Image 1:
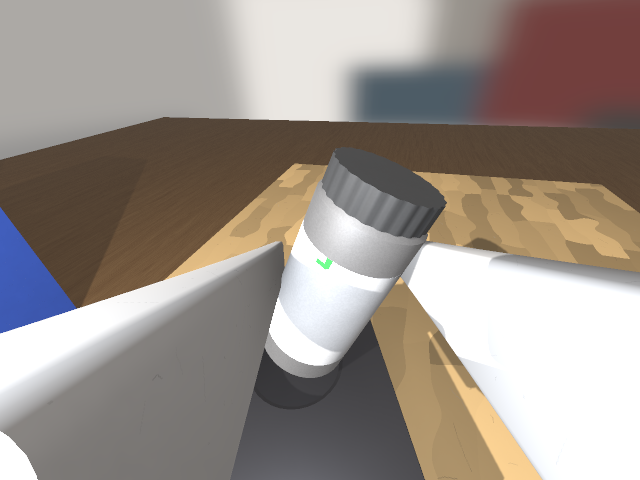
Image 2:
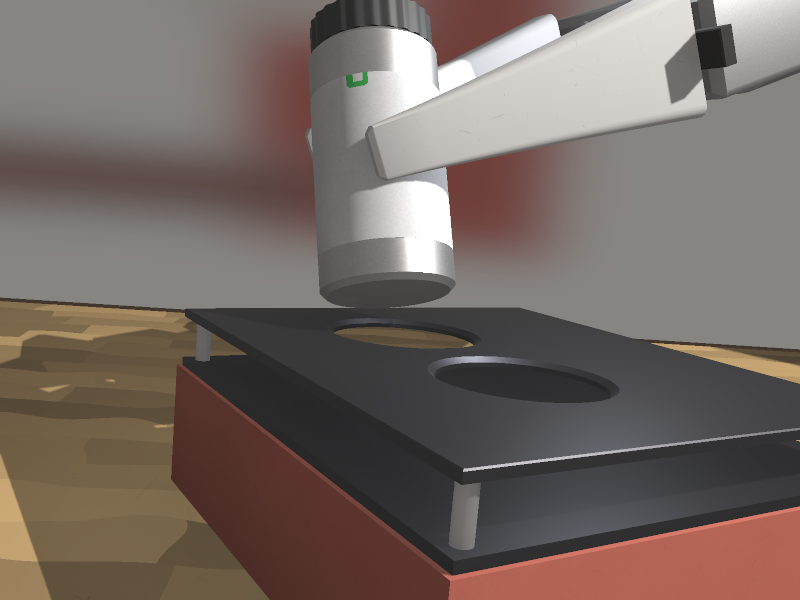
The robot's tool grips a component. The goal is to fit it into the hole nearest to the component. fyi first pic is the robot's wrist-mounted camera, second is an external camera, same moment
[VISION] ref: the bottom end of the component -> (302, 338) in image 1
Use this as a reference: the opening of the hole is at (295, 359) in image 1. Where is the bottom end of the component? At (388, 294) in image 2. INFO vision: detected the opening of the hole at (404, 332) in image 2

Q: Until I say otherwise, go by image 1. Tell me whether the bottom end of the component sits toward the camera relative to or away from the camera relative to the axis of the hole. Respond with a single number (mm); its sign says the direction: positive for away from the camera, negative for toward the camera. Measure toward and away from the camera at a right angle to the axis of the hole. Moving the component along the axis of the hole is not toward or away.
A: +4.3
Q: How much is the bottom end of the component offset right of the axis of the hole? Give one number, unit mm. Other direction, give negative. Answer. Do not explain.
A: +5.2
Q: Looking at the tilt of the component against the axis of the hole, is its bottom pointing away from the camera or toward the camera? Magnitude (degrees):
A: Away, 4 degrees
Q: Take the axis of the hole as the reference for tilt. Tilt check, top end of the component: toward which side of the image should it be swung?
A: Left
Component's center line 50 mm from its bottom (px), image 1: (336, 274)
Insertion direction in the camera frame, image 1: [0.03, 0.83, 0.56]
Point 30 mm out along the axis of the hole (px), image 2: (411, 244)
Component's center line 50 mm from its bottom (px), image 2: (379, 157)
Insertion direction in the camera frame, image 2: [-0.09, 0.99, 0.14]
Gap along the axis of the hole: 12.1 mm
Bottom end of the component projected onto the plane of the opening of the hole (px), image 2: (385, 329)
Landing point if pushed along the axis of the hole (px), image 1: (304, 351)
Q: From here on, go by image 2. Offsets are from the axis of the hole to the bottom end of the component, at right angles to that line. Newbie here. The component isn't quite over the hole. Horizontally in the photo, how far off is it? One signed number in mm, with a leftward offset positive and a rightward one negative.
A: +6.5 mm
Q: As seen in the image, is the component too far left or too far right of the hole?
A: Too far left
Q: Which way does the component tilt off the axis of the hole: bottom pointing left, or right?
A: Right
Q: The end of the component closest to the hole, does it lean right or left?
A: It leans right.
